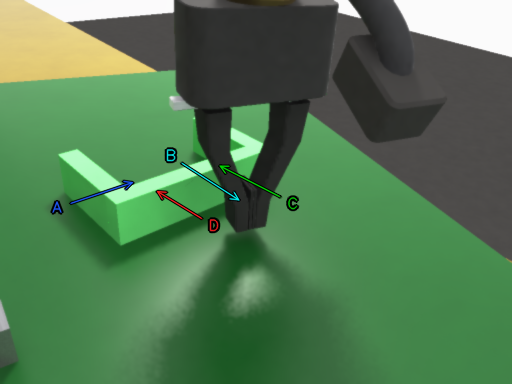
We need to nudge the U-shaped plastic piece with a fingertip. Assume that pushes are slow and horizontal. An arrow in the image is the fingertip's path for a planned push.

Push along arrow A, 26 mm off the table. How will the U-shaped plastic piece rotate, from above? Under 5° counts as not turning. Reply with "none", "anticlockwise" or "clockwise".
none
